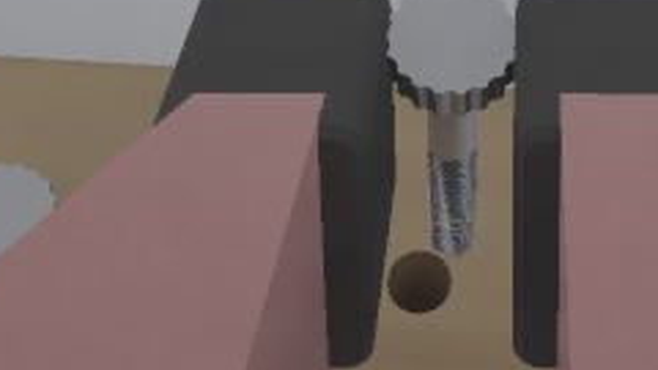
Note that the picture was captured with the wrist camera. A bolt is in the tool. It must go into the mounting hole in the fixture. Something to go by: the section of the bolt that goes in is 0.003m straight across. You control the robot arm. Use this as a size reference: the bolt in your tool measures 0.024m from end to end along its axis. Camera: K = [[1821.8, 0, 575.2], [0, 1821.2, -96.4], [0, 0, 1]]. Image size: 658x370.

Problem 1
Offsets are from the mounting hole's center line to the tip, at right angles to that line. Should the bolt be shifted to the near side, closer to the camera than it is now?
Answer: No
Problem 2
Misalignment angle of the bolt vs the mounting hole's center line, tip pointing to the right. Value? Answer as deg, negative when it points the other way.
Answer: -1
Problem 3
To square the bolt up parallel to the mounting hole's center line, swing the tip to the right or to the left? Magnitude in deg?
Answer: 1 degree right
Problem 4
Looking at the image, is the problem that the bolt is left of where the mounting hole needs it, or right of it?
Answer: It's right of it.
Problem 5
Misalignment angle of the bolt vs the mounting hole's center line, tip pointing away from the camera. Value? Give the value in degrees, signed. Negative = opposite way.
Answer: -7
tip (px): (452, 237)
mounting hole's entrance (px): (419, 281)
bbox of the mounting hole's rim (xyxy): [386, 250, 451, 313]
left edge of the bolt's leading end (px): (428, 238)
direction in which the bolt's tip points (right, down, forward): [-0.05, 0.60, 0.80]
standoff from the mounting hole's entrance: 11.3 mm
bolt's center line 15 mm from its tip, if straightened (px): (448, 150)
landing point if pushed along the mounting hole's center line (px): (454, 290)
